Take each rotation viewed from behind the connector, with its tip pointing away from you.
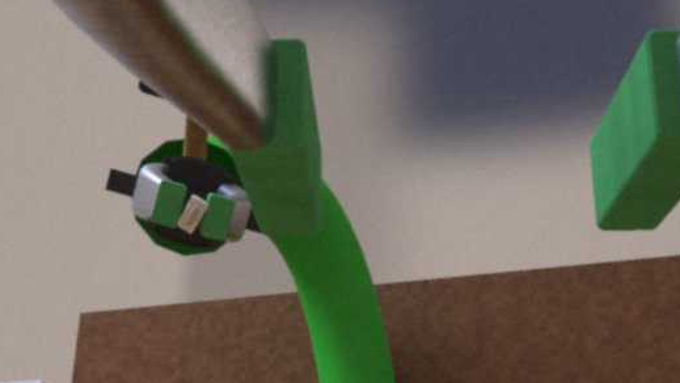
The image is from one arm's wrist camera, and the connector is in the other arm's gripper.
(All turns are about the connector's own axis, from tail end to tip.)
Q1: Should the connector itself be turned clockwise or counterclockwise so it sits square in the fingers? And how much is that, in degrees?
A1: Clockwise, 16°

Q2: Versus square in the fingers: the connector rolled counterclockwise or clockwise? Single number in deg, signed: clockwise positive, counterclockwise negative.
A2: -16
